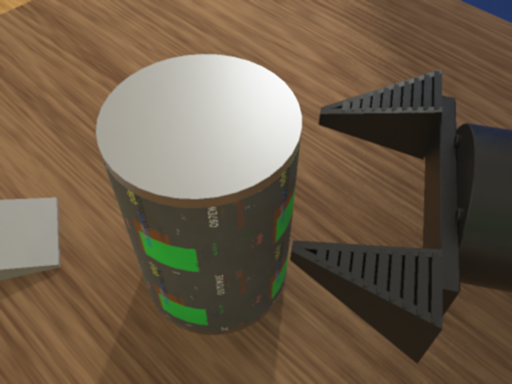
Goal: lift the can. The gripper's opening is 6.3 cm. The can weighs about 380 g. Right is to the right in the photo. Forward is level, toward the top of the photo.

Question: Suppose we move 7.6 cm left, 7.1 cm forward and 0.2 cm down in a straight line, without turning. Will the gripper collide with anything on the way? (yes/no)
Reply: yes
